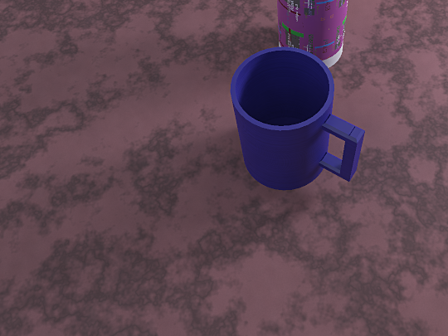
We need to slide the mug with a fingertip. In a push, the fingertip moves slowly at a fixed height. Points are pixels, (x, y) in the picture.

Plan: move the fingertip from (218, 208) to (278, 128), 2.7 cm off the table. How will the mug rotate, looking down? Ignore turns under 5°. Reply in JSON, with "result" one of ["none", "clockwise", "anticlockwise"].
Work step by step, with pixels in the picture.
In the picture, it goes mostly up.
The center of mass is at (290, 129). Projected to the push's height, it's at (291, 138).
The push's line passes left of the center of mass.
Pushing up, left of the center of mass, turns it clockwise.
Answer: {"result": "clockwise"}
